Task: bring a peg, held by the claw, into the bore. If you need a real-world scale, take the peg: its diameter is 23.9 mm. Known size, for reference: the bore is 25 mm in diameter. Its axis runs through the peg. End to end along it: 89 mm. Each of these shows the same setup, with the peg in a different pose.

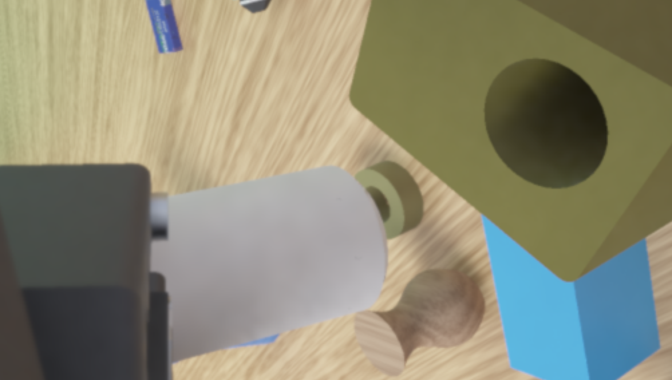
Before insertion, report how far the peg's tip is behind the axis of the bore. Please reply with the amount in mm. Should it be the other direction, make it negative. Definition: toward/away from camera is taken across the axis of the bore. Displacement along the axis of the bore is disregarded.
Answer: +4
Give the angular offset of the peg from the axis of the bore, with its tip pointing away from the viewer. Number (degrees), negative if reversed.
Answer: -3

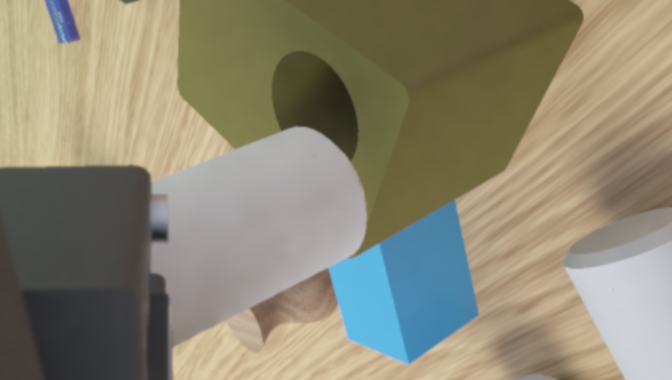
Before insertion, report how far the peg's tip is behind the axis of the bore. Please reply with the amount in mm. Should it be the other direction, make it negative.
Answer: -12
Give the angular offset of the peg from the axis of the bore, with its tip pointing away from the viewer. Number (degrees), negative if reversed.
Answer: +1

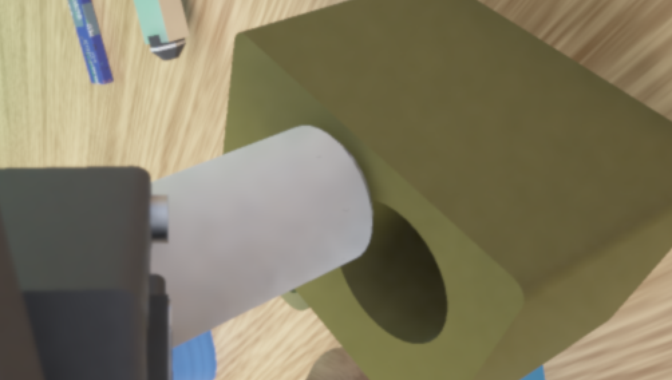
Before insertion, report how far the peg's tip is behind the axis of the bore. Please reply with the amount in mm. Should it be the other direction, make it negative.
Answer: +3
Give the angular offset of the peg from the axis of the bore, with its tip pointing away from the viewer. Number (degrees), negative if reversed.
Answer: 0

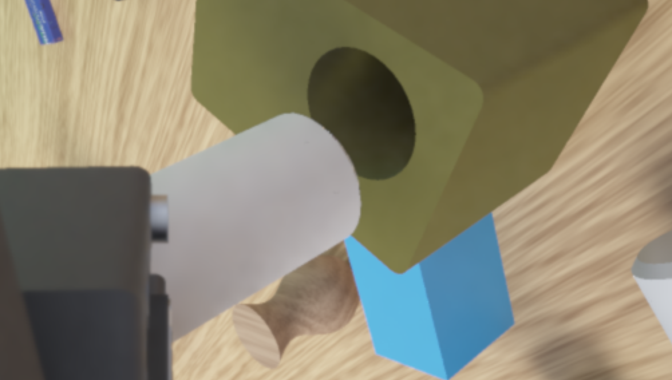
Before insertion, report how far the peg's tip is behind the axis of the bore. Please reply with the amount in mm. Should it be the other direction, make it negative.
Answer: +3
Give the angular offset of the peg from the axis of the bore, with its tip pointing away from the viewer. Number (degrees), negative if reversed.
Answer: -1
